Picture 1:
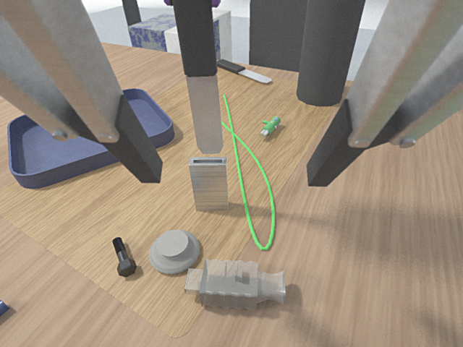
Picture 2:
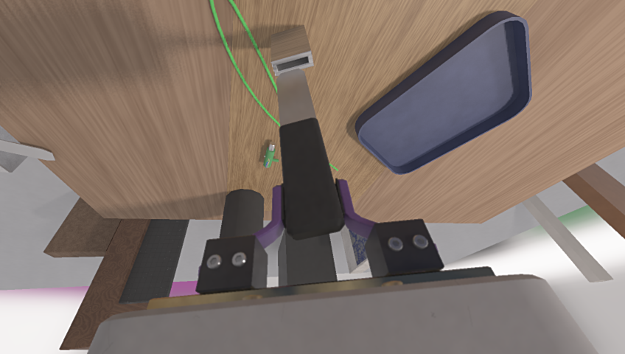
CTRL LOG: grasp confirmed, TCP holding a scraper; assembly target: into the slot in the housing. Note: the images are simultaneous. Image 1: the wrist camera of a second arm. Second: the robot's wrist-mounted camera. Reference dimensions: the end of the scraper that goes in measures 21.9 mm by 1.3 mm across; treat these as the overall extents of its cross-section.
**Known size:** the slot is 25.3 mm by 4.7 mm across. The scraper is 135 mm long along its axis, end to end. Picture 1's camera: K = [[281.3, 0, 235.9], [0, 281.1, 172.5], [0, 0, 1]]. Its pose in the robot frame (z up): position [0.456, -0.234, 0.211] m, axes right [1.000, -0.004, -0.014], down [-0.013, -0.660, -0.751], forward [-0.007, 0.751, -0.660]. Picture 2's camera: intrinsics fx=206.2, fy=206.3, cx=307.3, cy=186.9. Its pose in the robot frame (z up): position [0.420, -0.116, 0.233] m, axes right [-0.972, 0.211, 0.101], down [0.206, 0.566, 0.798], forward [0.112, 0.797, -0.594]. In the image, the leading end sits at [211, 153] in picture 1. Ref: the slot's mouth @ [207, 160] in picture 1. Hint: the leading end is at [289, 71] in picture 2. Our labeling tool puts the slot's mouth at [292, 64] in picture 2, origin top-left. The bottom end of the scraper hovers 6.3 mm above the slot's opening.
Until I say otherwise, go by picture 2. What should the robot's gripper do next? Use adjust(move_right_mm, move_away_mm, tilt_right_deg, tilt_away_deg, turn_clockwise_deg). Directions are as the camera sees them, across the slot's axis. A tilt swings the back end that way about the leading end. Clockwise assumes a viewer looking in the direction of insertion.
adjust(3.1, -2.0, -2, 0, 0)
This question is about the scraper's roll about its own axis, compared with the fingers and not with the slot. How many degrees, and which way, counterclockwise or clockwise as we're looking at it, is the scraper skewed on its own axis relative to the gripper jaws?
9 degrees counterclockwise
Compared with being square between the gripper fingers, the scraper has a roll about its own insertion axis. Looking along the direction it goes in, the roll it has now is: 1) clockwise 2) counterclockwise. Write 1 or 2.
2
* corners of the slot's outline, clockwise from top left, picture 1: [193, 159], [222, 158], [222, 162], [192, 162]
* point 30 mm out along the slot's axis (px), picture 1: [204, 131]
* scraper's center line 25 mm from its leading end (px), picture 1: [208, 128]
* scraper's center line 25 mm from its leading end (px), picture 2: [292, 87]
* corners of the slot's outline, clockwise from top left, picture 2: [276, 65], [307, 56], [309, 62], [278, 71]
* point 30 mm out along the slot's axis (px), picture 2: [295, 83]
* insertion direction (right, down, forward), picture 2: [-0.10, -0.80, 0.59]
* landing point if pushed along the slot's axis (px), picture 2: [289, 67]
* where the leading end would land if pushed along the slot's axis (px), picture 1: [211, 159]
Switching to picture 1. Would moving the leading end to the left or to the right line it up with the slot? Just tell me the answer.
left
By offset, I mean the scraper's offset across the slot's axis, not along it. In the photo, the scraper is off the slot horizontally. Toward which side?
The right side
